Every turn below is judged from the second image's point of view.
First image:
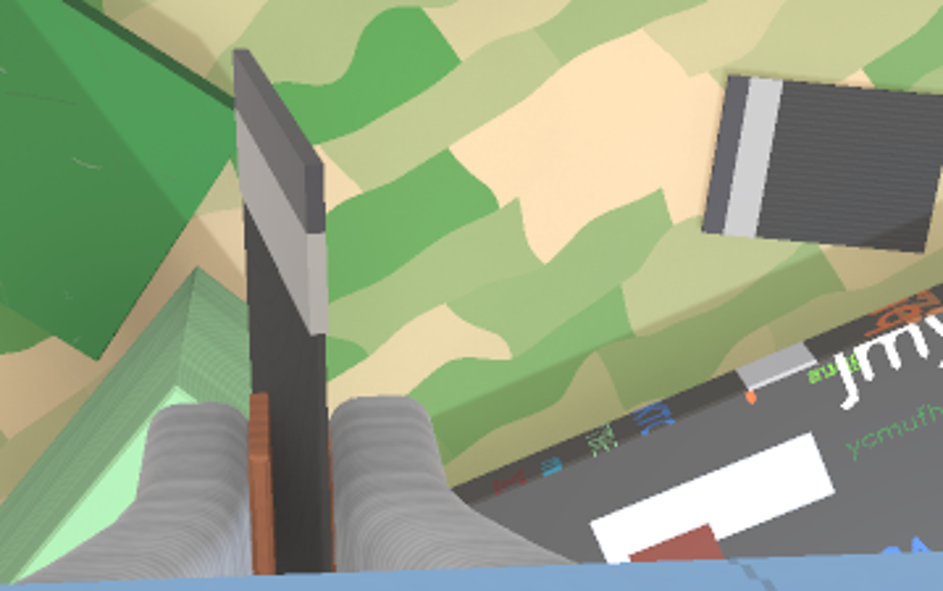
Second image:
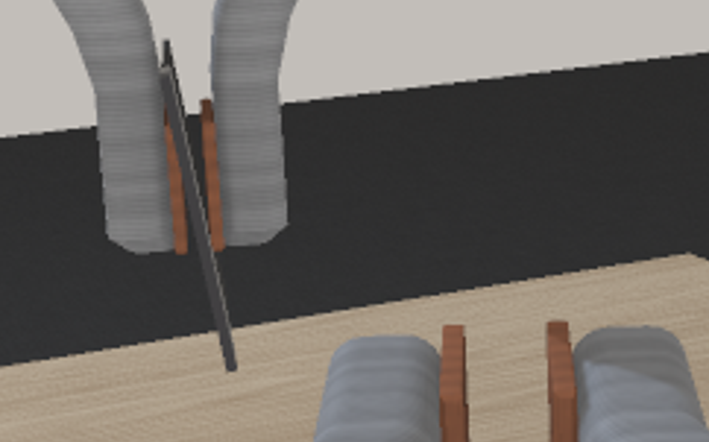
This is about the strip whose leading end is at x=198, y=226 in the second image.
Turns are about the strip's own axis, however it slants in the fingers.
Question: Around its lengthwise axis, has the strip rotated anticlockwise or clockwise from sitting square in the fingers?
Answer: Anticlockwise
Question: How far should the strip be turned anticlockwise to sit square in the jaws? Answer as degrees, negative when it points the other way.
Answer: -8
